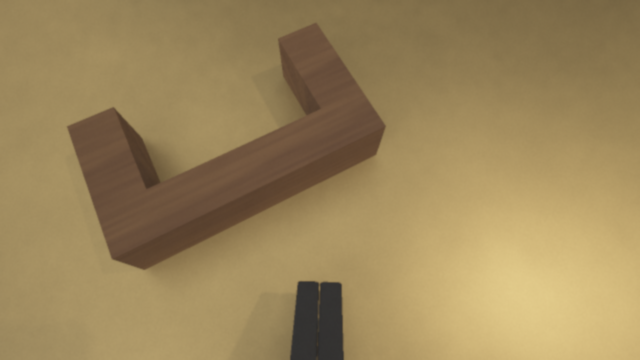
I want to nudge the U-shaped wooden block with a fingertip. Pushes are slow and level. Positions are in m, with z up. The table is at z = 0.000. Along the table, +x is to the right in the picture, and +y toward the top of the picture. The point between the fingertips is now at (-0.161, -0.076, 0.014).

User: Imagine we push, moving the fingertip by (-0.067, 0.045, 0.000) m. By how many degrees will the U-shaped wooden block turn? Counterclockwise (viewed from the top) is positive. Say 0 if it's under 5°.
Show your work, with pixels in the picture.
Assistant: The push goes from (318, 305) to (134, 174).
In the picture, it goes mostly left.
The center of mass is at (240, 156).
The push's line passes below the center of mass.
Pushing left, below the center of mass, turns it clockwise.
Answer: -29

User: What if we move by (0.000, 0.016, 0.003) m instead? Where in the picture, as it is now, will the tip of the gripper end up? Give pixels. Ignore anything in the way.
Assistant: (318, 251)

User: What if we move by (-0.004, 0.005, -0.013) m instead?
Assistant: (307, 291)

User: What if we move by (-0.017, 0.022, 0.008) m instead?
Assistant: (264, 230)
